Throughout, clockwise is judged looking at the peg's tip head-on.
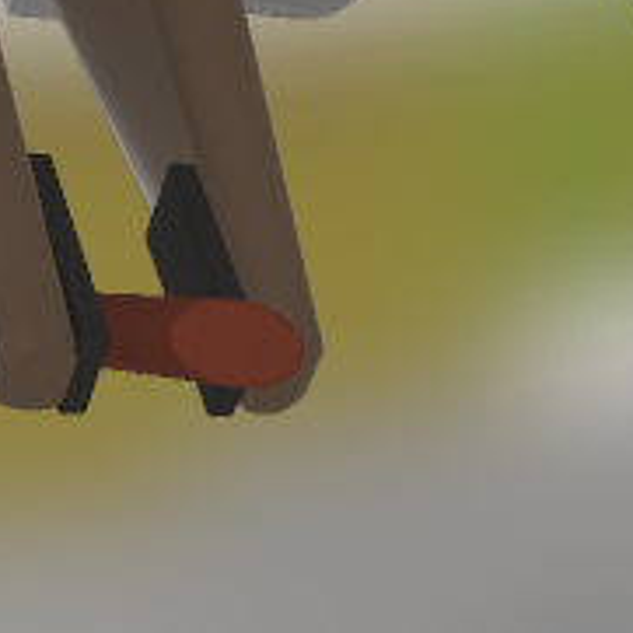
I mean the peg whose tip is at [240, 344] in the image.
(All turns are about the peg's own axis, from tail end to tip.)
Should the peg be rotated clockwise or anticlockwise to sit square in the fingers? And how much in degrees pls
Anticlockwise, 8.6 deg

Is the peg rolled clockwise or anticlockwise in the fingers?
Clockwise

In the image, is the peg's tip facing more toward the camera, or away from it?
Toward
